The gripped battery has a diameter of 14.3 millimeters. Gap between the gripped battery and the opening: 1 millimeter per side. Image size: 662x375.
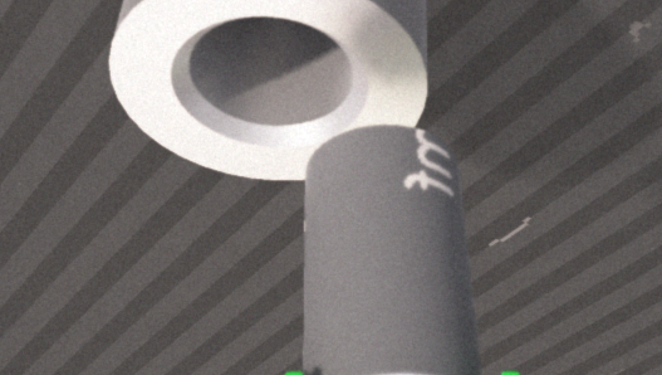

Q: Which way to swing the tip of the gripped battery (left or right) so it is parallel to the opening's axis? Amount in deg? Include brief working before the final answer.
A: Tip at (382, 169)
10 mm back along its center line: (386, 262)
If it were straight, that would be at (379, 262)
The difference has a component of 7.5 px right
At about 11.46 px/mm, that's 7.5 / 11.46 = 0.7 mm
Its back end leans asin(0.7 / 10) = 4° that way, so its tip points left
Answer: right, 4°

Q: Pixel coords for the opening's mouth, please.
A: (269, 86)

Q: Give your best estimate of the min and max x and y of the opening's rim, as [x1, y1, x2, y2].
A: [186, 28, 352, 137]

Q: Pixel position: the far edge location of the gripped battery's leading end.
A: (375, 213)

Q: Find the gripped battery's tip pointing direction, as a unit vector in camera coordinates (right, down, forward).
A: [-0.06, -0.75, 0.66]

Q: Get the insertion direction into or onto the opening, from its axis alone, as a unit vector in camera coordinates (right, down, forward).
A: [0.01, -0.75, 0.67]

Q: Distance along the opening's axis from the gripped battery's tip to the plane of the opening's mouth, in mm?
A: 9.8 mm

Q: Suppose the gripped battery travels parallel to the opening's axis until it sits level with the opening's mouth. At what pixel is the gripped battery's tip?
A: (384, 91)
